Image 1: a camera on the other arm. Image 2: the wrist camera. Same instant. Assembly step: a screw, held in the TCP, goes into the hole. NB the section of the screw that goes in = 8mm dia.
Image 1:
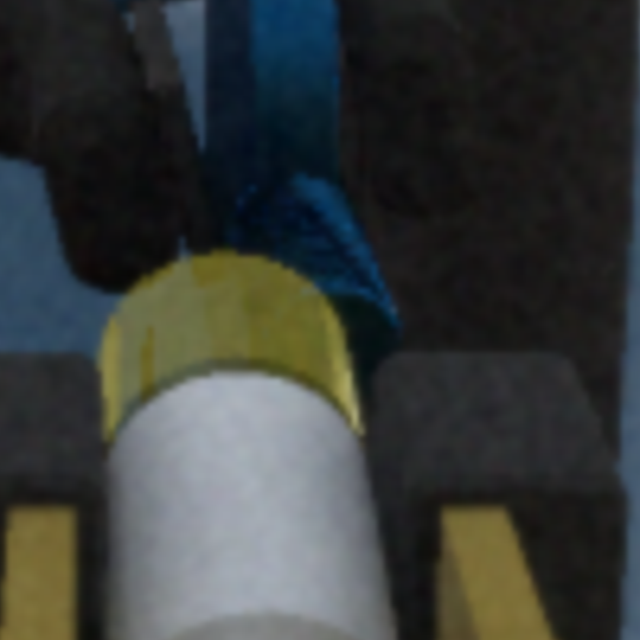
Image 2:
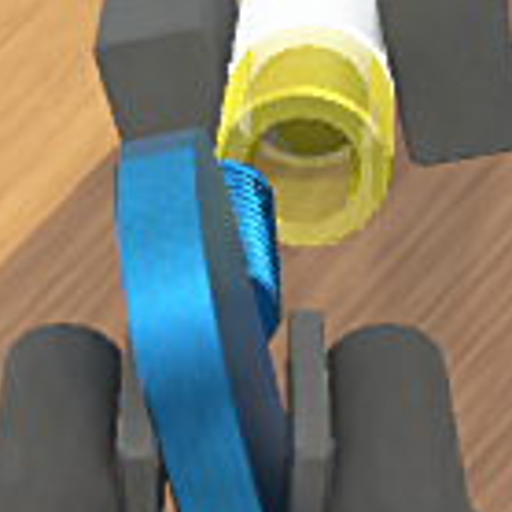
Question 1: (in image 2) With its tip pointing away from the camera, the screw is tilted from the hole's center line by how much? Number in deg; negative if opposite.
1

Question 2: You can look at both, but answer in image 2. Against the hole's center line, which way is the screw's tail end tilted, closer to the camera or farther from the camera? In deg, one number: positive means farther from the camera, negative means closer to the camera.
-1

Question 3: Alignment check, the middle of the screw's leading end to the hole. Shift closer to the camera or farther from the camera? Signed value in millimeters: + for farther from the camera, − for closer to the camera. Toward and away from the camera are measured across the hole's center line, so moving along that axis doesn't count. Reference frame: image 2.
-2.4

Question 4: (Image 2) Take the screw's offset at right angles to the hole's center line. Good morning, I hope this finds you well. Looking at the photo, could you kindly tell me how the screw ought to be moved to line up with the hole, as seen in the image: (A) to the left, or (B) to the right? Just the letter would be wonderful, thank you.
B

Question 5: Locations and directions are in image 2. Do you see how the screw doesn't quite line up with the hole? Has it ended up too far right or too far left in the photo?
It's ended up too far left.

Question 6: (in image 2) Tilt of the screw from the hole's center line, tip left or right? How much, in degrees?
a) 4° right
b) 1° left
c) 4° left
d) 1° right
c
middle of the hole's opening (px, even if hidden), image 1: (222, 362)
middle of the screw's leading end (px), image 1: (332, 350)
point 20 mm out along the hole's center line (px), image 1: (207, 206)
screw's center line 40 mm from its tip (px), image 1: (241, 78)
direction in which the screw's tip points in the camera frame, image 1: [0.07, 0.42, -0.91]
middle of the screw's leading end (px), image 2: (223, 205)
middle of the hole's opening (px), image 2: (302, 171)
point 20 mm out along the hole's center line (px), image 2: (290, 308)
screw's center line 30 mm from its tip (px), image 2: (222, 430)
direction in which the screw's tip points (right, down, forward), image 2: [0.00, -0.54, 0.84]
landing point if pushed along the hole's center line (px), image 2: (225, 191)
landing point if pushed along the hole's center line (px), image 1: (335, 370)
